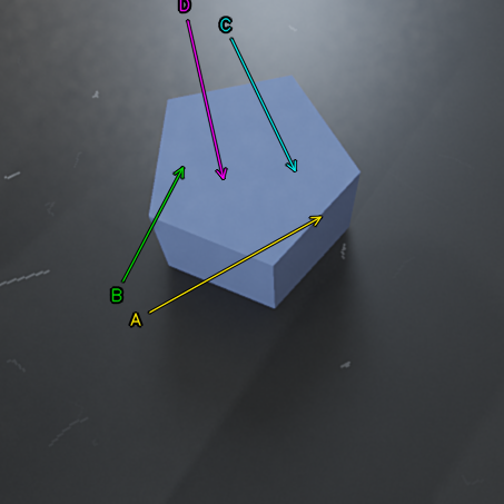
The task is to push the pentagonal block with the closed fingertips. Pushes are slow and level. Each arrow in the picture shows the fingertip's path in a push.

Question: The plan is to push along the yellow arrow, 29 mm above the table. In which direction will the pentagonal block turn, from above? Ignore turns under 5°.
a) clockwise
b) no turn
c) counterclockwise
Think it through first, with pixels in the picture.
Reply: The push goes from [149, 312] to [320, 217].
In the picture, it goes mostly right.
The center of mass is at [251, 193]. Projected to the push's height, it's at [250, 183].
The push's line passes below the center of mass.
Pushing right, below the center of mass, turns it counterclockwise.
Answer: c
